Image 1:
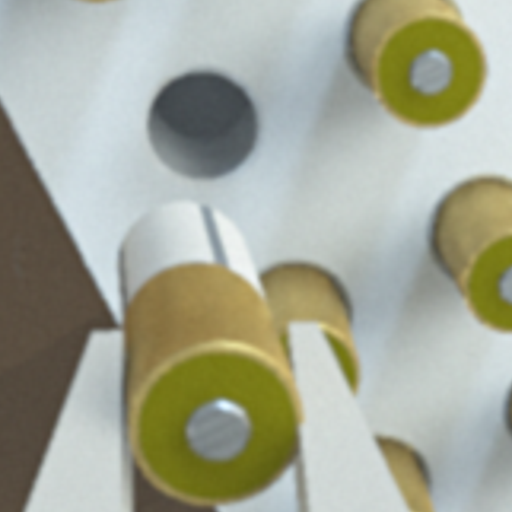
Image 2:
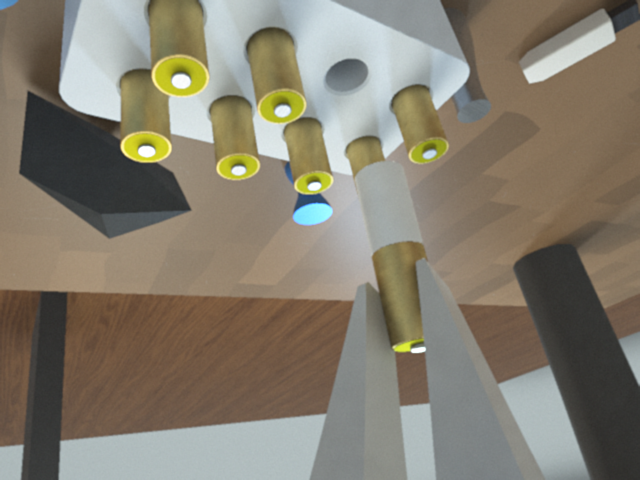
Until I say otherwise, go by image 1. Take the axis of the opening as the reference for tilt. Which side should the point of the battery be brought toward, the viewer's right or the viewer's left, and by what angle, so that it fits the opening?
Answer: The viewer's right, 3°
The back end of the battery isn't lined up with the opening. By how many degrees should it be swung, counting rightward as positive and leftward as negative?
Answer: -3°
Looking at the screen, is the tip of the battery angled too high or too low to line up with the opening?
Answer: Too low
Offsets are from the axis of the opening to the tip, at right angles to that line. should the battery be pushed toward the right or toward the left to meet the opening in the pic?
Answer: toward the right
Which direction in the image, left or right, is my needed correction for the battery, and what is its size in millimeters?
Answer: Right, 3.2 mm
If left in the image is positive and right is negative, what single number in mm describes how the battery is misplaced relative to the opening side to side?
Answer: +3.2 mm
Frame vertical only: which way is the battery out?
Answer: Toward the bottom
